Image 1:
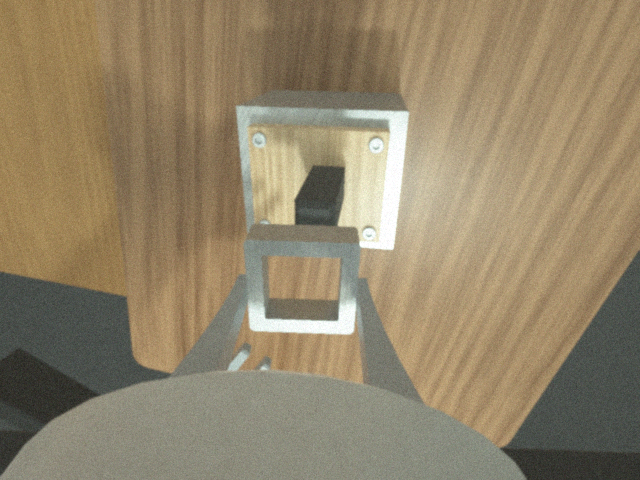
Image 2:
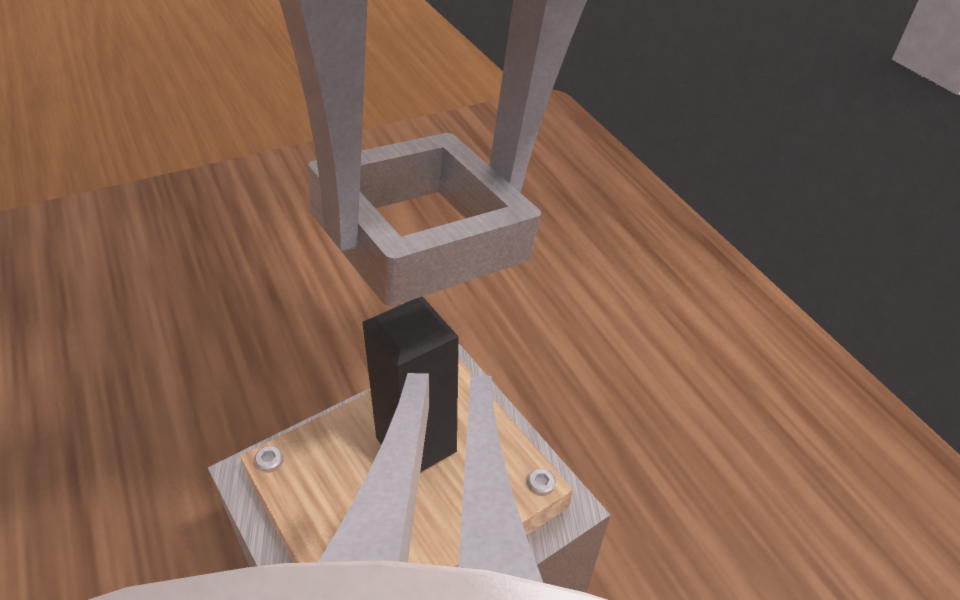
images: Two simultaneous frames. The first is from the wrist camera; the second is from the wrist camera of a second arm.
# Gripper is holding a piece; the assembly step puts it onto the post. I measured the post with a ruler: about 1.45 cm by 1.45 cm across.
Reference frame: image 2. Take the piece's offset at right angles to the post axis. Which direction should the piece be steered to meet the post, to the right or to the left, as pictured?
It should be steered to the left.

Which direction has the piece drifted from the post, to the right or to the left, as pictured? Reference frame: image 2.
It has drifted to the right.

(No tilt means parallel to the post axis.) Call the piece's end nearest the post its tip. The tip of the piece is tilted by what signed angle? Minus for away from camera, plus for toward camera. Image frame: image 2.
+3°

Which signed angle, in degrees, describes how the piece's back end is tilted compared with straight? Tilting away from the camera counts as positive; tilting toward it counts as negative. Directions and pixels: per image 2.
+3°

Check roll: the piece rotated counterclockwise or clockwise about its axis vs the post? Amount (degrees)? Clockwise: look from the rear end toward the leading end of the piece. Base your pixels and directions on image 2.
clockwise, 1°

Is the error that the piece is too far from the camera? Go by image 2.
No

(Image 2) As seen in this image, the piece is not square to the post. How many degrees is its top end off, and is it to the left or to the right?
6 degrees, to the right

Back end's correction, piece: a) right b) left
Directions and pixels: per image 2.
b

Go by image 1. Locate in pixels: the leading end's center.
(303, 270)

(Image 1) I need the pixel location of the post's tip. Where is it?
(313, 222)

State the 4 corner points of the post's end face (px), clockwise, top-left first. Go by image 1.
(298, 207), (329, 209), (328, 237), (299, 234)

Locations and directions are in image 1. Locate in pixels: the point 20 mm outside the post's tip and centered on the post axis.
(303, 250)

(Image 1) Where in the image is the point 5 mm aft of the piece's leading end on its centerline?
(302, 279)

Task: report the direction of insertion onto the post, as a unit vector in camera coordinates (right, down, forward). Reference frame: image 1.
[0.14, -0.46, 0.88]

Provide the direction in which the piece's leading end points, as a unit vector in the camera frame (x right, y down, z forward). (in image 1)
[0.02, -0.47, 0.88]

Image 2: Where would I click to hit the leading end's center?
(419, 234)

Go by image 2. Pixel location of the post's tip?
(409, 322)

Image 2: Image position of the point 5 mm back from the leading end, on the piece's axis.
(421, 212)

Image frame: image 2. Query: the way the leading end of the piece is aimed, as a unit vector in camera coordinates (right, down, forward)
[-0.13, 0.75, 0.65]

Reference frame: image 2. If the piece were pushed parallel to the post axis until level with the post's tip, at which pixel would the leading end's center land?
(423, 331)

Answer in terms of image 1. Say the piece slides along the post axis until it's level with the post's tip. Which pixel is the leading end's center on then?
(316, 231)
